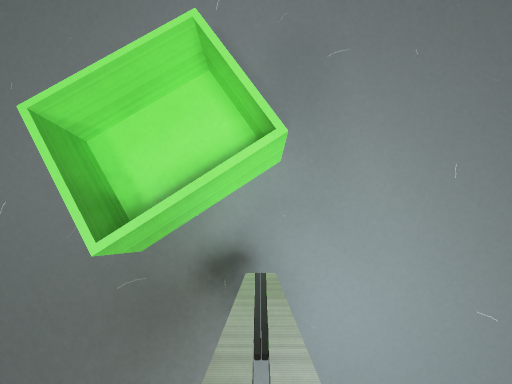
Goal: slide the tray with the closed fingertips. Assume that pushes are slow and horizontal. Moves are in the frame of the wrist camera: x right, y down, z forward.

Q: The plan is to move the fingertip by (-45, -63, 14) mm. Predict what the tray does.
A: It slides along with almost no turn.
